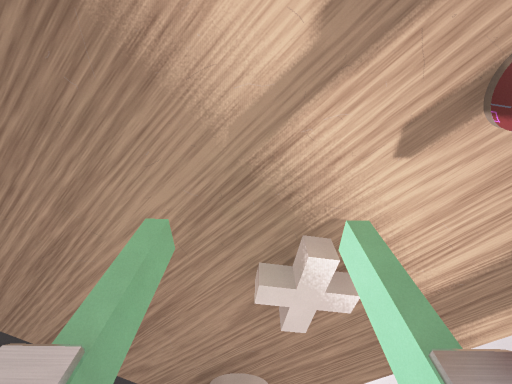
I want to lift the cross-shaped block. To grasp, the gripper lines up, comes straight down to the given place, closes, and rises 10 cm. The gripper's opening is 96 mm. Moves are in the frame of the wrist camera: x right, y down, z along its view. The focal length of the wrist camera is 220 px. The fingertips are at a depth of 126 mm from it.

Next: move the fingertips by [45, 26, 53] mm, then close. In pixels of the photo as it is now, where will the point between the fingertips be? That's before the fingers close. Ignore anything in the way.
[311, 252]

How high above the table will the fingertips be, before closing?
13 mm

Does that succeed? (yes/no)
yes
